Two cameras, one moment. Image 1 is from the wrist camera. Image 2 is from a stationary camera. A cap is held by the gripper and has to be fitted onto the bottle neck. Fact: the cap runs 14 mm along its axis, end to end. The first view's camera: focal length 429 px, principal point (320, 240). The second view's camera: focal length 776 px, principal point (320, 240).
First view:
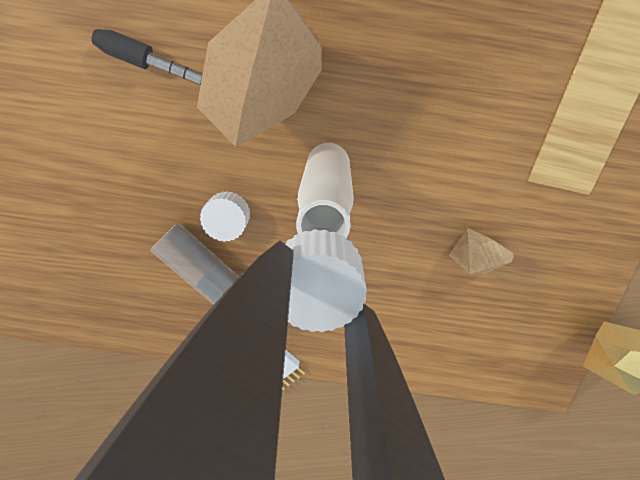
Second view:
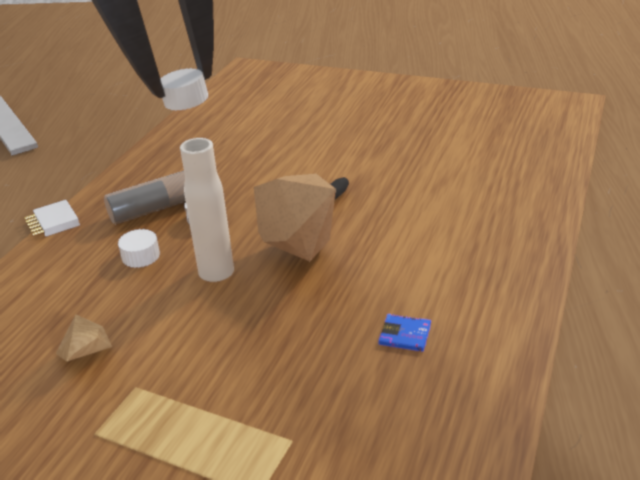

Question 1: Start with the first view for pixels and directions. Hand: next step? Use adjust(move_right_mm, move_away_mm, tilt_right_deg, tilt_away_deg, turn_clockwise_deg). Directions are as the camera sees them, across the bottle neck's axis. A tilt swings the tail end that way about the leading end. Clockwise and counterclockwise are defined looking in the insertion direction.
adjust(0.3, -1.8, -3, -6, 0)
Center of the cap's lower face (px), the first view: (318, 267)
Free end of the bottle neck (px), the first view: (323, 226)
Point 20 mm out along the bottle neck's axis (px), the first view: (321, 249)
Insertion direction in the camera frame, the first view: [0.04, -0.40, 0.92]
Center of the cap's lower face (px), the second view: (186, 99)
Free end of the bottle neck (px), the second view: (196, 145)
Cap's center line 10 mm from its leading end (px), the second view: (181, 84)
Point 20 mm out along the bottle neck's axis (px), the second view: (191, 115)
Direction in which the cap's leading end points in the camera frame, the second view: [0.16, 0.80, 0.58]
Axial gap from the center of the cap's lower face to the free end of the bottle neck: 29.7 mm
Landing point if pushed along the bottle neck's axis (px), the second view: (193, 144)
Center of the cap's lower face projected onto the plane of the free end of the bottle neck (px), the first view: (322, 230)
